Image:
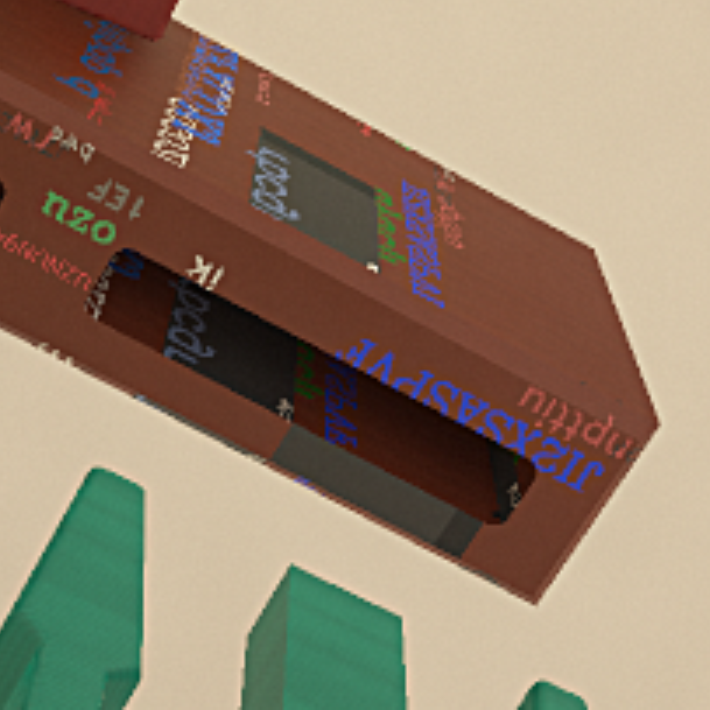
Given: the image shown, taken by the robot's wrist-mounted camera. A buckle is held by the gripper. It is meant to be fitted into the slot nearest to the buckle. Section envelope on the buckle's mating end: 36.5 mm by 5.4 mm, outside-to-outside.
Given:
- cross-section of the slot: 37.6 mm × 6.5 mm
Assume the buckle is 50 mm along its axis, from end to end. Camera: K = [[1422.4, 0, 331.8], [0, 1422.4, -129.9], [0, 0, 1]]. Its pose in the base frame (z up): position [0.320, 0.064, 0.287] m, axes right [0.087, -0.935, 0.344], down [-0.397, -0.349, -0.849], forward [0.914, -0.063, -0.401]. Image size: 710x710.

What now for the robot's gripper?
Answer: Shift the buckle 1 mm left and 2 mm to the far side. Then slide it straight in.
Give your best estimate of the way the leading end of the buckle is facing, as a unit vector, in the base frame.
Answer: [0.97, 0.00, -0.23]
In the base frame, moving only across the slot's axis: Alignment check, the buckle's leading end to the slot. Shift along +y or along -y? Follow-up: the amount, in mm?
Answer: 0 mm
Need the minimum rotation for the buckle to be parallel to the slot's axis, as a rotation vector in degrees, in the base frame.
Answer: [0, 0, 0]
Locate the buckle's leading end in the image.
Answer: [324, 620]
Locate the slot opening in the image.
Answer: [313, 389]
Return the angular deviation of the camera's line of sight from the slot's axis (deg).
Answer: 31.3°
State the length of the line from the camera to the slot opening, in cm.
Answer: 11.7 cm
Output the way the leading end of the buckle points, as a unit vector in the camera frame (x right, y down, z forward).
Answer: [0.01, -0.20, 0.98]
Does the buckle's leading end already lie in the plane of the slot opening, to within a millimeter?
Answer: no
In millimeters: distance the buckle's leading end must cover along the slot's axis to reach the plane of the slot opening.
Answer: 27 mm
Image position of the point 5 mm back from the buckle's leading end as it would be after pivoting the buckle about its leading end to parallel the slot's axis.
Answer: [323, 685]
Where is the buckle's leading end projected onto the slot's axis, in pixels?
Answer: [304, 647]
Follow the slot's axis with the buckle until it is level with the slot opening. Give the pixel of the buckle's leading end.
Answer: [328, 368]
